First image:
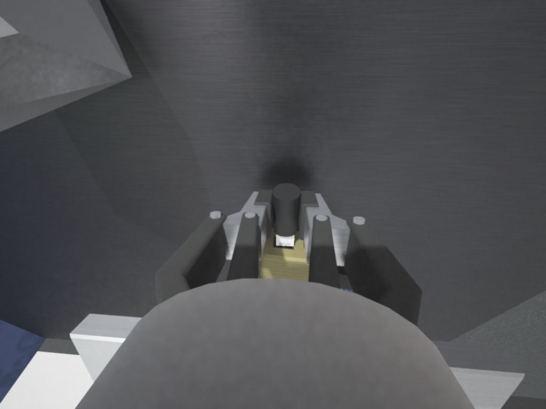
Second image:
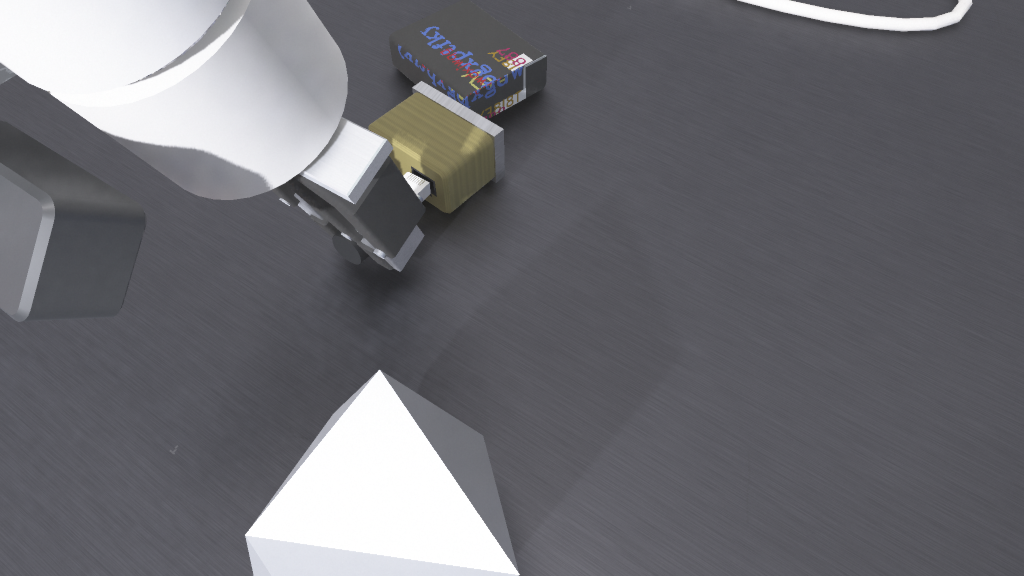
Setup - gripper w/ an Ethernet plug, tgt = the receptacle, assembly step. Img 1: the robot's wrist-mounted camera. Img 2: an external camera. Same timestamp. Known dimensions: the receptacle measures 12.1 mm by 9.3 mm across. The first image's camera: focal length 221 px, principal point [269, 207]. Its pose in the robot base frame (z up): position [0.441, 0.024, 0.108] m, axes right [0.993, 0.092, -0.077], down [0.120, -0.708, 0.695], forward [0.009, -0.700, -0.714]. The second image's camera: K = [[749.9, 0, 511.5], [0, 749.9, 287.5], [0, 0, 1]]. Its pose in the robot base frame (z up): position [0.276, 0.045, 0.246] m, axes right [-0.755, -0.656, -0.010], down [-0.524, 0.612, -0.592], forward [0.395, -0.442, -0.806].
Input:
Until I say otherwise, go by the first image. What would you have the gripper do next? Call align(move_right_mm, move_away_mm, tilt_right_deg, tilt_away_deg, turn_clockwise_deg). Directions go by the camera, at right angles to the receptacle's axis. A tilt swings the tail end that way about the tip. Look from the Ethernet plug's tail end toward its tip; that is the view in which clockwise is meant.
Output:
align(-0.8, 0.3, 7, 3, 0)
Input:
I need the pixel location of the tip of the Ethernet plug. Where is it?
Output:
[284, 241]
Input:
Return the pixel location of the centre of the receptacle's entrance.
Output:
[283, 242]
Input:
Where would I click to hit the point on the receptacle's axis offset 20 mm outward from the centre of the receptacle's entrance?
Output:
[287, 223]
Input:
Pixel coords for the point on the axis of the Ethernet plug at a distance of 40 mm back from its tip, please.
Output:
[286, 200]
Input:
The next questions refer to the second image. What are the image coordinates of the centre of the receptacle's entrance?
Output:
[423, 181]
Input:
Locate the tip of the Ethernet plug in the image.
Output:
[419, 182]
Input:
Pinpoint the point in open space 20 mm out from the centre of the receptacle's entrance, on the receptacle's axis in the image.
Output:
[389, 207]
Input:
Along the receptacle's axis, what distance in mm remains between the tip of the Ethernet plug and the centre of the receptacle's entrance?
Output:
1.8 mm
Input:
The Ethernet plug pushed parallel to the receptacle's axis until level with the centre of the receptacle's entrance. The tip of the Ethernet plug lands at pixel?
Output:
[422, 180]
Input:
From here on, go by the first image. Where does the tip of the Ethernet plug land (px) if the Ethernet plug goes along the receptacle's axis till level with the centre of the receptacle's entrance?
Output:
[284, 243]
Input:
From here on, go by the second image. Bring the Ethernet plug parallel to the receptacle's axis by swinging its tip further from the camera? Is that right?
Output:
no
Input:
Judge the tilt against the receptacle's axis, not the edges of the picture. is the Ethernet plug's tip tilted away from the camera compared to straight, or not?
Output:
yes
